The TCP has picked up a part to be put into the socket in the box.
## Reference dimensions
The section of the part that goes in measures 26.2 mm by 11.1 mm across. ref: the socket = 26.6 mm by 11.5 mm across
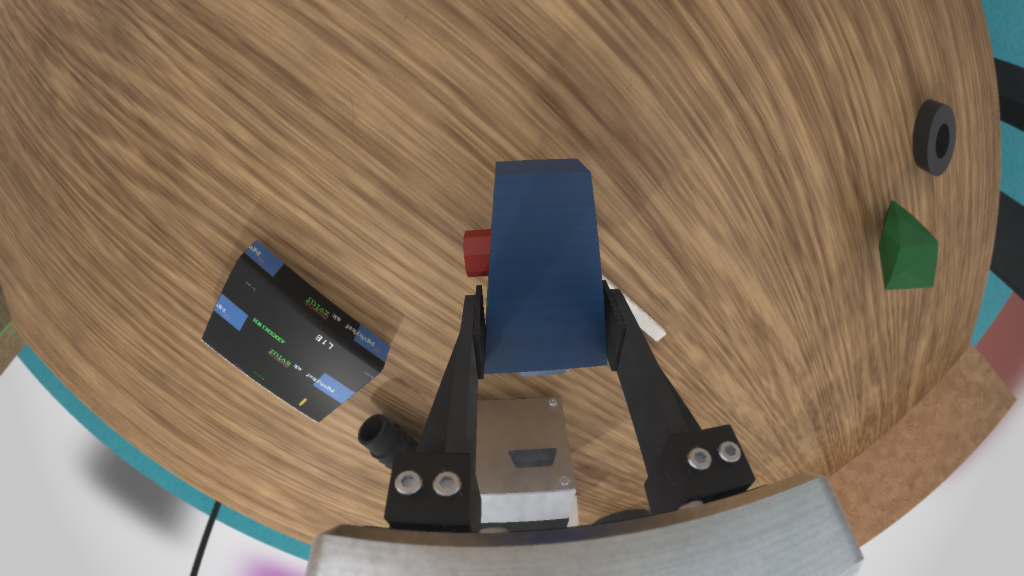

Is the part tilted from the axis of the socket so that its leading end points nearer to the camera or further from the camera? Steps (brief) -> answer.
Leading end at (542, 366)
50 mm back along its center line: (541, 256)
If it were straight, that would be at (545, 259)
The difference has a component of 2.7 px further from the camera
At about 1.46 px/mm, that's 2.7 / 1.46 = 1.8 mm
Its tail end leans asin(1.8 / 50) = 2° that way, so its leading end points nearer to the camera
=> nearer

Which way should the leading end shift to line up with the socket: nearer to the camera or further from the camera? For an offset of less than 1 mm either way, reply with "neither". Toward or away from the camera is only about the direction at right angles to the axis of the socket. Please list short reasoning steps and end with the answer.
Leading end at (542, 366), socket at (533, 458)
Gap along the axis ≈ 67.8 mm
Pushed straight in, it lands at (537, 451)
Its miss has a component of 6.4 px further from the camera
Scale that way ≈ 1.55 px/mm
Offset = 6.4 / 1.55 = 4.1 mm
=> nearer

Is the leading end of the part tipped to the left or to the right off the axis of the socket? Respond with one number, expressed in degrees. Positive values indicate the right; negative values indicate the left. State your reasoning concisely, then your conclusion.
Leading end at (542, 366)
50 mm back along its center line: (541, 256)
If it were straight, that would be at (545, 259)
The difference has a component of 3.9 px to the left
At about 3.0 px/mm, that's 3.9 / 3.0 = 1.3 mm
Its tail end leans asin(1.3 / 50) = 1° that way, so its leading end points to the right
=> 1

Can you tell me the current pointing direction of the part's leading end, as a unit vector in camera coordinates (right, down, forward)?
[0.05, 0.85, 0.52]

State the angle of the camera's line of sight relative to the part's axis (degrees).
46°

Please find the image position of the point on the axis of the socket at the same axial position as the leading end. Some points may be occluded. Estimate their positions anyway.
(536, 373)

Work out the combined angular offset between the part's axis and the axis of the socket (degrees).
3°
